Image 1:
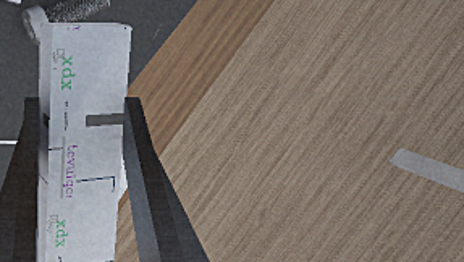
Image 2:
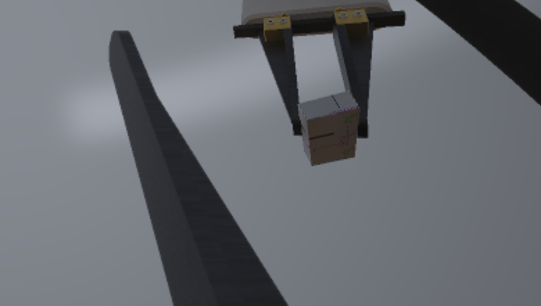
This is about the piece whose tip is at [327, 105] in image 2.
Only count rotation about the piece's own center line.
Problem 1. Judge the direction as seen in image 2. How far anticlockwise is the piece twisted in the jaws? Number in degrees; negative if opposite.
+18
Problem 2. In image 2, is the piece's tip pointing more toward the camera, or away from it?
toward
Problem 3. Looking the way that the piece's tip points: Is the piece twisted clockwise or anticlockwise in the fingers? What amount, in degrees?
18° clockwise
